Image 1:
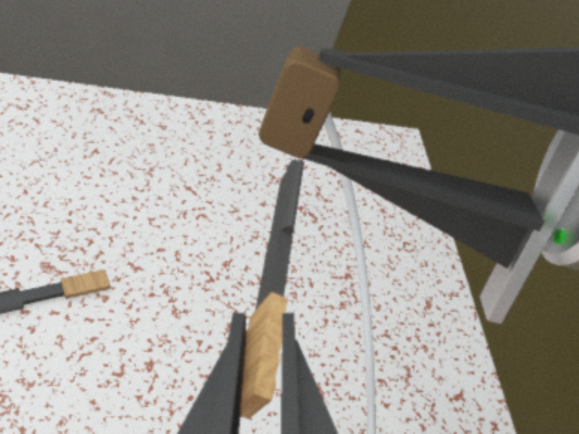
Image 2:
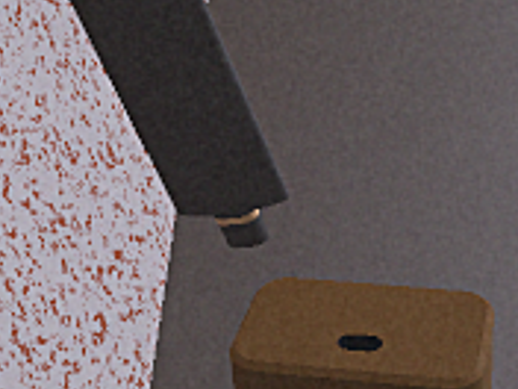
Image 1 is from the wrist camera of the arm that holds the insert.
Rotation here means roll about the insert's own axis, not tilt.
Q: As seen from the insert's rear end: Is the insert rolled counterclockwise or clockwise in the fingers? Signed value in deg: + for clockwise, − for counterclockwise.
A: 28

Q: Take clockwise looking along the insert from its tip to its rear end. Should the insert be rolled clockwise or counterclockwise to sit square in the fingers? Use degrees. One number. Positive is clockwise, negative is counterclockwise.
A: 28

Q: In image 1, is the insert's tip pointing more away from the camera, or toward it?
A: Away
